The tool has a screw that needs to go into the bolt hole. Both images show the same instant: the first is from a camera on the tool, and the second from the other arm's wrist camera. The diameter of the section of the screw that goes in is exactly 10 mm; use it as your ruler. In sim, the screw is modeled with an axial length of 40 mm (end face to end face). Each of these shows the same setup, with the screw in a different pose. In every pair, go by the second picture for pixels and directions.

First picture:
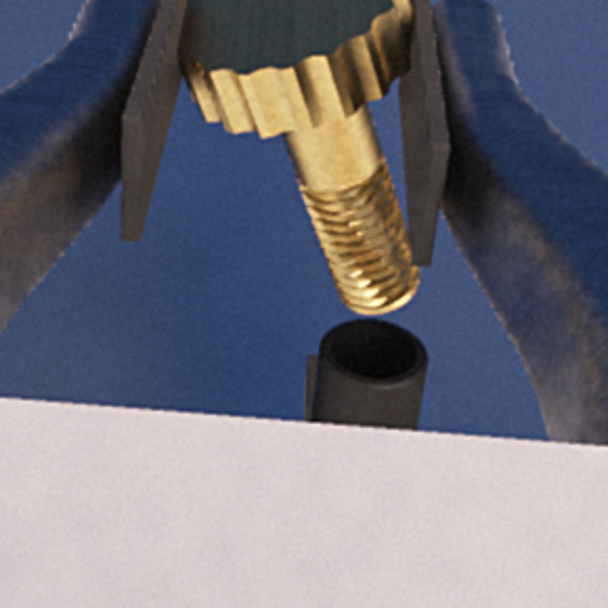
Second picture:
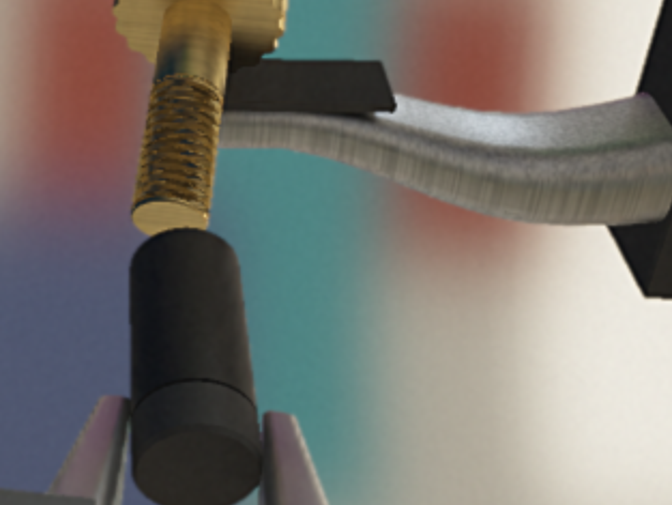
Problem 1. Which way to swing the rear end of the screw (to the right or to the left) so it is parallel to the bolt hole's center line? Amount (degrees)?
9.8° left
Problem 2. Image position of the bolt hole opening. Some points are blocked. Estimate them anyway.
(184, 268)
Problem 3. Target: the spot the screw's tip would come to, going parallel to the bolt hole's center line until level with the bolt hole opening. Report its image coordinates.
(170, 266)

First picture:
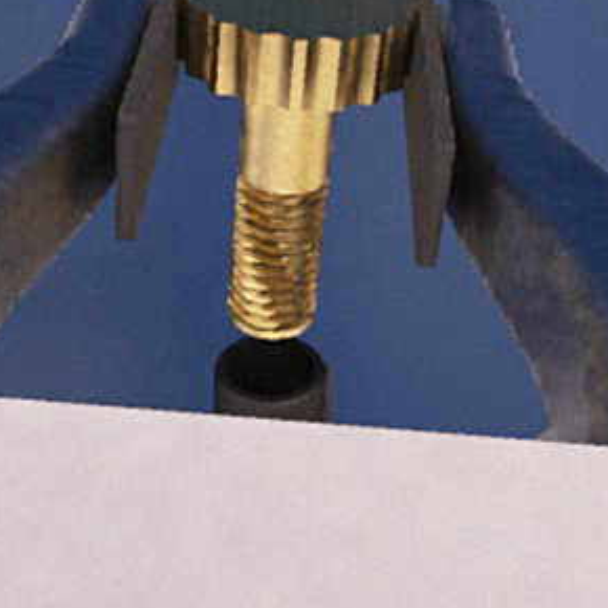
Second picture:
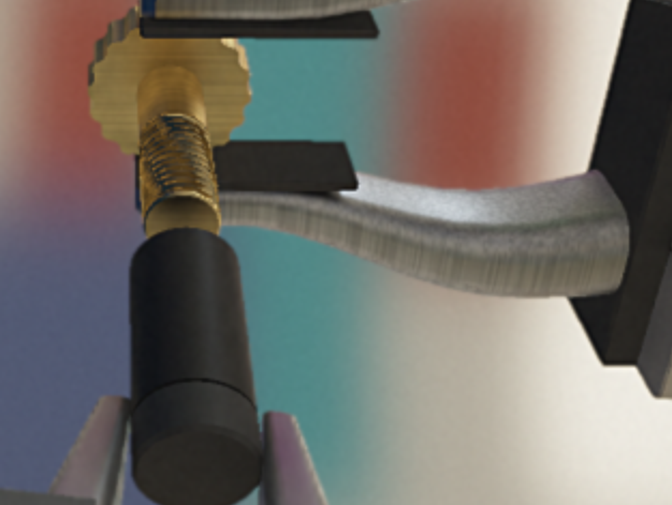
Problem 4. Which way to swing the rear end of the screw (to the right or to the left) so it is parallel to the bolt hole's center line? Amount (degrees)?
1.0° right
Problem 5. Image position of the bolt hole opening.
(184, 268)
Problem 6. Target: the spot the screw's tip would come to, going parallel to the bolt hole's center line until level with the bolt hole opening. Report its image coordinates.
(185, 268)

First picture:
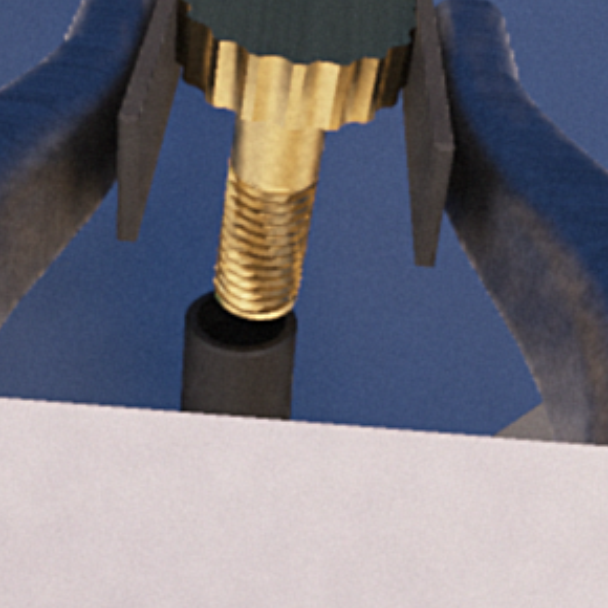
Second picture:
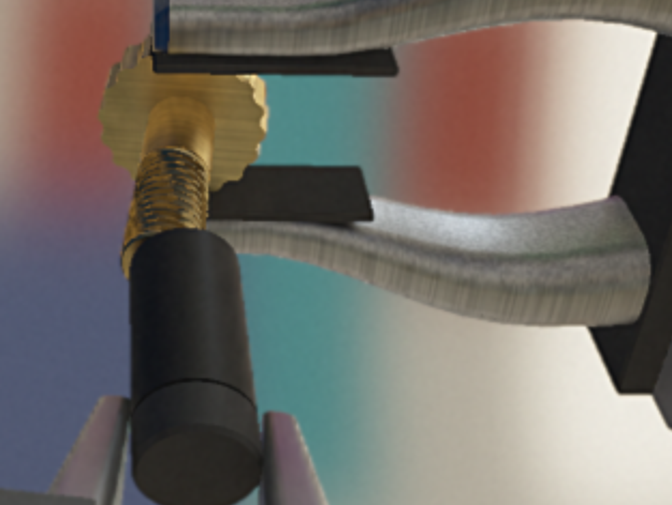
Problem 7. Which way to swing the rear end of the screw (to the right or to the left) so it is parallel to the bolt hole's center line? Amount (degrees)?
6.8° left
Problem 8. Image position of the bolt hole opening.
(184, 268)
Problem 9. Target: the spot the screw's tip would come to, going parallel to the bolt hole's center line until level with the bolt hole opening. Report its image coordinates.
(160, 275)
